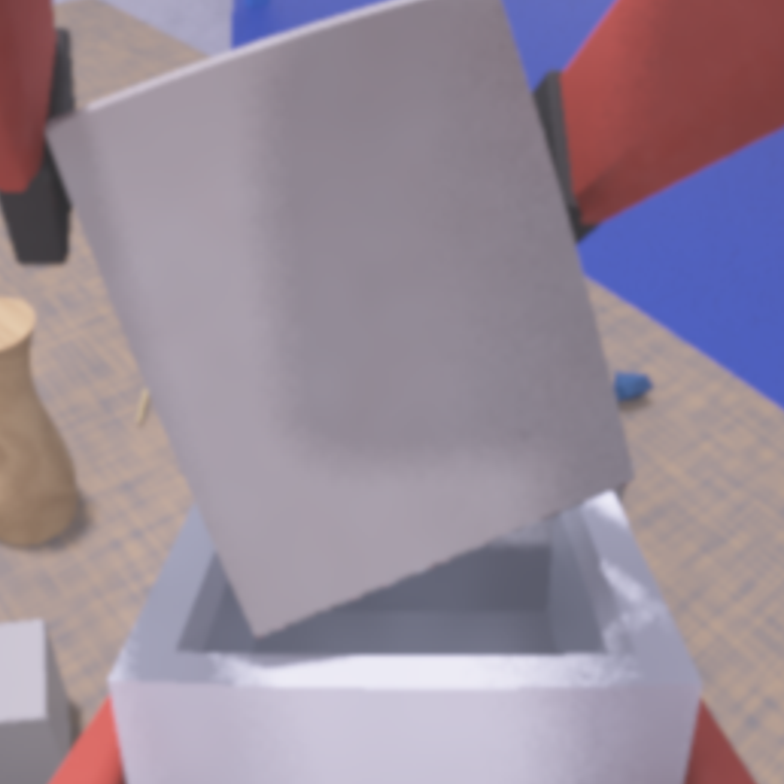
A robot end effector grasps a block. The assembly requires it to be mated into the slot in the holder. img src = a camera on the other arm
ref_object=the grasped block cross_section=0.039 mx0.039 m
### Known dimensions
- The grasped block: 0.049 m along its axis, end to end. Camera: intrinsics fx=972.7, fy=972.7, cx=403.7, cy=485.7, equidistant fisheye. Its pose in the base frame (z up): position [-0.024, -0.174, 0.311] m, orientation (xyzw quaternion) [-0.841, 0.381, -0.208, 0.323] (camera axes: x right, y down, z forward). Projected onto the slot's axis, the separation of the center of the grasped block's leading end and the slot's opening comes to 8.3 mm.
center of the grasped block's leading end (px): (403, 494)
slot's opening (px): (406, 551)
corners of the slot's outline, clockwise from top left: (256, 483), (556, 485), (613, 644), (198, 641)
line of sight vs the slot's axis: 63.6°
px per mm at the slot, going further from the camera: 3.8
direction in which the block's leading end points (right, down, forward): [0.31, 0.87, 0.38]
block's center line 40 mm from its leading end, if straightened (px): (404, 125)
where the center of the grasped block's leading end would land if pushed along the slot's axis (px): (403, 560)
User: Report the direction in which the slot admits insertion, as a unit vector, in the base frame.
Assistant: [-0.24, -0.31, -0.92]
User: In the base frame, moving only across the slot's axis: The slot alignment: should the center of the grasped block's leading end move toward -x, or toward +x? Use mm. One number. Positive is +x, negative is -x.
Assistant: +2
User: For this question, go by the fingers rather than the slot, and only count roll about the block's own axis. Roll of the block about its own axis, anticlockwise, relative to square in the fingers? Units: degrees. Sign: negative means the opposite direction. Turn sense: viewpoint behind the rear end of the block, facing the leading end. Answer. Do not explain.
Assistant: -1.1
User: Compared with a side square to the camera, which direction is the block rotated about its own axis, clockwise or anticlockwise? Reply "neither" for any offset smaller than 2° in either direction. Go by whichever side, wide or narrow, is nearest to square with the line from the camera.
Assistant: anticlockwise
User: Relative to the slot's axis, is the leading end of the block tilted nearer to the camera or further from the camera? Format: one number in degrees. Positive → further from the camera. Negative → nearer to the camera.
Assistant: +0.8
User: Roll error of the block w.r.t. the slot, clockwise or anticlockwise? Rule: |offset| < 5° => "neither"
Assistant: anticlockwise
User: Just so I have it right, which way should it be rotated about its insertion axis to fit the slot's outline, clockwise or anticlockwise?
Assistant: Clockwise
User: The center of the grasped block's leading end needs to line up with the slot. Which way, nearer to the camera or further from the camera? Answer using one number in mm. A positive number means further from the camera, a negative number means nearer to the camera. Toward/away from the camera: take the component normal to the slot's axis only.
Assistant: +2
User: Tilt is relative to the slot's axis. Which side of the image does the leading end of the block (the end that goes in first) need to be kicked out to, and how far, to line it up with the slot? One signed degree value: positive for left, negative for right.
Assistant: 18.1°
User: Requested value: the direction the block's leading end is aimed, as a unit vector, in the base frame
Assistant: [-0.03, -0.53, -0.85]
